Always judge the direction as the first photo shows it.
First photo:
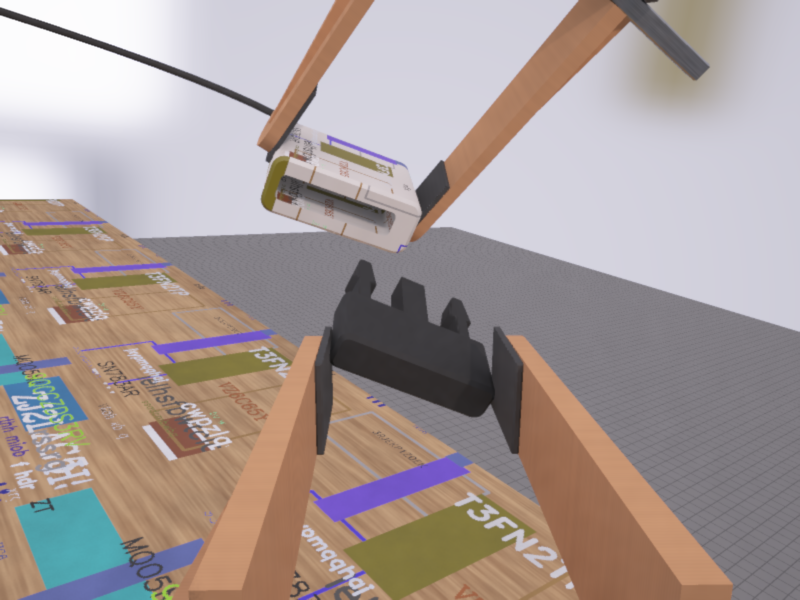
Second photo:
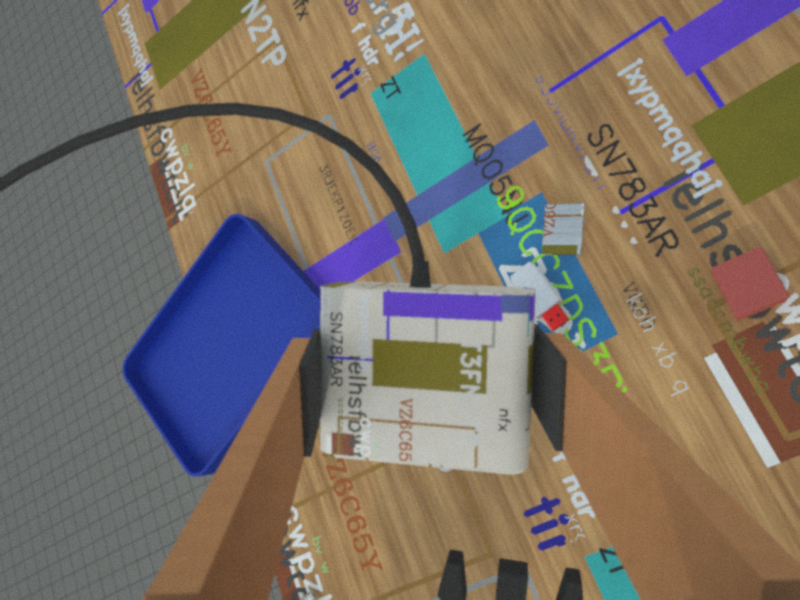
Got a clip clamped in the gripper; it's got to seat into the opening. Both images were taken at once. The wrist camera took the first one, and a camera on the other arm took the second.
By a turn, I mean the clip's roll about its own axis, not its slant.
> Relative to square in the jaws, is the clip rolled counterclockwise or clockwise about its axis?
Clockwise

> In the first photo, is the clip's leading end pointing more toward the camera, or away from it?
Away
